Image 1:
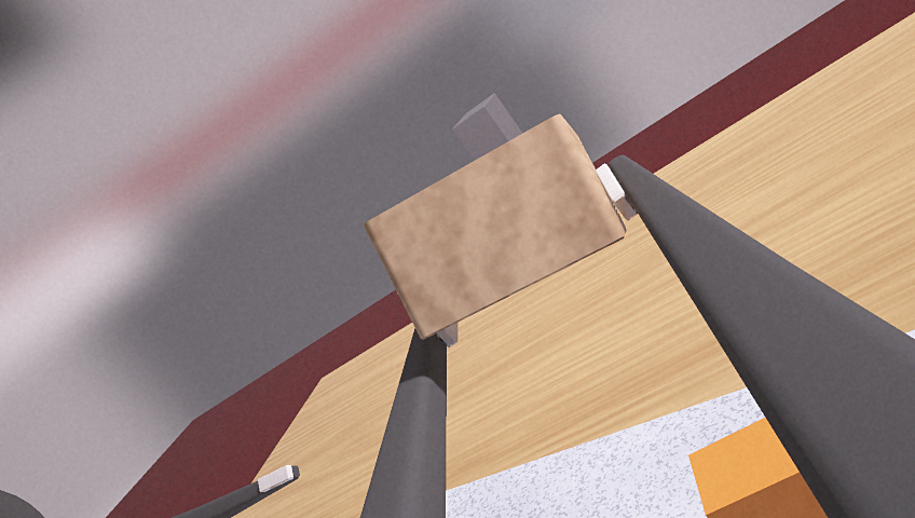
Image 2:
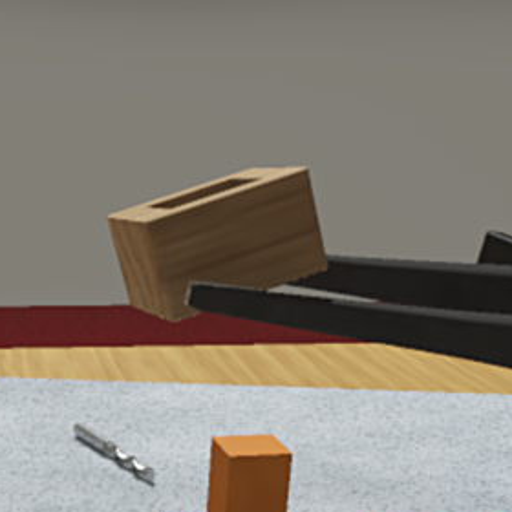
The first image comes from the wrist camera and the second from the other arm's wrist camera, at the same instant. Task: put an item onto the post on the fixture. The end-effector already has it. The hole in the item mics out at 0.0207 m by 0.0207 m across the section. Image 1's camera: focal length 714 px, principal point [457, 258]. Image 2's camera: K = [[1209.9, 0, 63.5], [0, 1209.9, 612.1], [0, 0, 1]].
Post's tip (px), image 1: [739, 462]
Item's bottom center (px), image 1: [534, 280]
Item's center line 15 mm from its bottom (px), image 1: [494, 204]
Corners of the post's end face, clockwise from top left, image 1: [688, 455], [771, 413], [801, 471], [705, 515]
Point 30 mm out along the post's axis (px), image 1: [641, 322]
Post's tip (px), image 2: [251, 444]
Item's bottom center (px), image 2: [224, 288]
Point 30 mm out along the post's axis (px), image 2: [261, 322]
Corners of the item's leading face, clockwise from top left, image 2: [129, 305], [270, 257], [331, 268], [172, 323]
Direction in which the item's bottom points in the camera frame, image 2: [0.28, 0.88, 0.38]
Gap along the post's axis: 40.7 mm
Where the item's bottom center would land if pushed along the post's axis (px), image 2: [212, 464]
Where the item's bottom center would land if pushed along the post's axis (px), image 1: [657, 449]

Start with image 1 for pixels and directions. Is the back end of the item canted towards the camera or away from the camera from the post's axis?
Away

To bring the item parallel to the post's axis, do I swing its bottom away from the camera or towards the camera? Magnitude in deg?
15.4° away

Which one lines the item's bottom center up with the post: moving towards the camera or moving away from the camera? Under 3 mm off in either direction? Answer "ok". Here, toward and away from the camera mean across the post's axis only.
Towards

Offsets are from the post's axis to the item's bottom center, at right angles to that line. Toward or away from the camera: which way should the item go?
Toward the camera

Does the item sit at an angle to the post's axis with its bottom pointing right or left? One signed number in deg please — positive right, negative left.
-8.0

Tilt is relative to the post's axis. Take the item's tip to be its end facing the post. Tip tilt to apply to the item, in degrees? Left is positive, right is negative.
-8.0°

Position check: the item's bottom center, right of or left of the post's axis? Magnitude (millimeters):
10.3 mm left

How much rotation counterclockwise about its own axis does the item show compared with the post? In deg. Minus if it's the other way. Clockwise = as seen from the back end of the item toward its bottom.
2.7
